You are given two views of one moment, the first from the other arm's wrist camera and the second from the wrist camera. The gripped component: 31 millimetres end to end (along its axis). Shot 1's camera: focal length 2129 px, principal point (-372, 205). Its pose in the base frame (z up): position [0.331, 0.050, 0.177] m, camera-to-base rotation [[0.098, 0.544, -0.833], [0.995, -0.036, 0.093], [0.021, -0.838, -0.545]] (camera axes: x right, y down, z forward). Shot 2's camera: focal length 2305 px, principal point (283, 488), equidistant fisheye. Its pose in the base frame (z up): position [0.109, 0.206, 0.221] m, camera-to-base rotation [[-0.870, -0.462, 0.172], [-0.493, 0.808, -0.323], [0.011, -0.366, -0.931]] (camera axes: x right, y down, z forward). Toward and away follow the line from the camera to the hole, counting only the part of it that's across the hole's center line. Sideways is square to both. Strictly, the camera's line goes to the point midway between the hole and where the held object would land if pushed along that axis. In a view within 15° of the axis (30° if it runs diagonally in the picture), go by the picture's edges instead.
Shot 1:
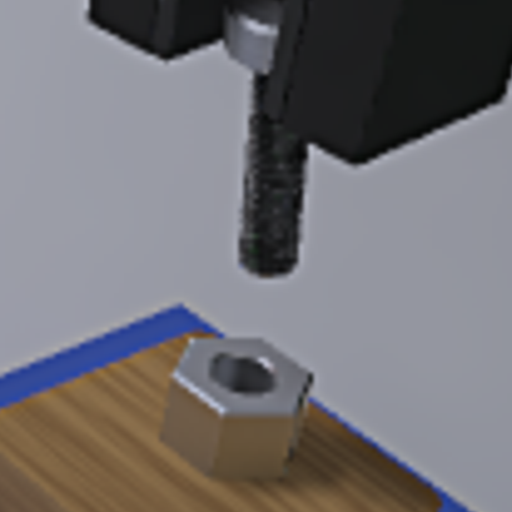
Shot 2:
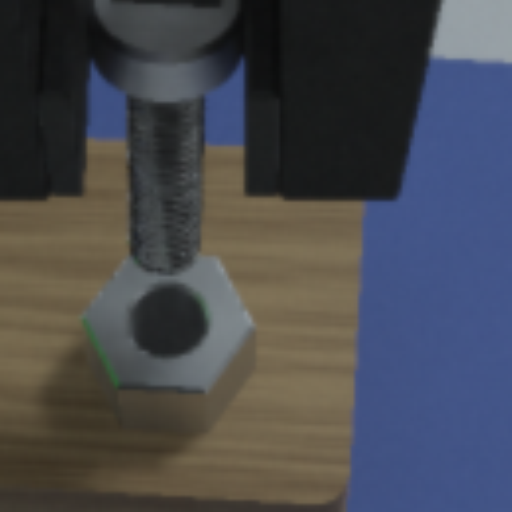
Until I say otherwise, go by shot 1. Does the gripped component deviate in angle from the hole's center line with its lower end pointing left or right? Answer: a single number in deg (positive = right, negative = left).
6

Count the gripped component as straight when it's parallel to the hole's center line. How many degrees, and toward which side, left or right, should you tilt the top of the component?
6 degrees, right

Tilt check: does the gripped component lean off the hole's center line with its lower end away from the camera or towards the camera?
away

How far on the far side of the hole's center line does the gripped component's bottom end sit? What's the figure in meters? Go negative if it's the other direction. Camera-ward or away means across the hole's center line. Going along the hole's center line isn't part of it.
0.0003

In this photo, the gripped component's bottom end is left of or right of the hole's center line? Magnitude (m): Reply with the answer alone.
0.0001 m left
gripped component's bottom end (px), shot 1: (267, 262)
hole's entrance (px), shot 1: (243, 373)
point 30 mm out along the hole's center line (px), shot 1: (298, 130)
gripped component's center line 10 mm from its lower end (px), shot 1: (274, 182)
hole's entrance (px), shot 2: (167, 320)
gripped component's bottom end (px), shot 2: (164, 248)
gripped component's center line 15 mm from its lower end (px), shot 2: (165, 135)
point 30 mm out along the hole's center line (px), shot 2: (153, 147)
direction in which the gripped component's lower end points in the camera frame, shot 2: [-0.05, 0.48, 0.87]
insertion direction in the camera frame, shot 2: [-0.01, 0.37, 0.93]
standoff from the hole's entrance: 0.0140 m
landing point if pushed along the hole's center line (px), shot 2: (170, 322)
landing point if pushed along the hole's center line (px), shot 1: (243, 371)

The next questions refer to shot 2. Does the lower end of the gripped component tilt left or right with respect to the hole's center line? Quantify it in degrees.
3° left

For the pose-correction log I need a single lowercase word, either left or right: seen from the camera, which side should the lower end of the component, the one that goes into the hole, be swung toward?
right
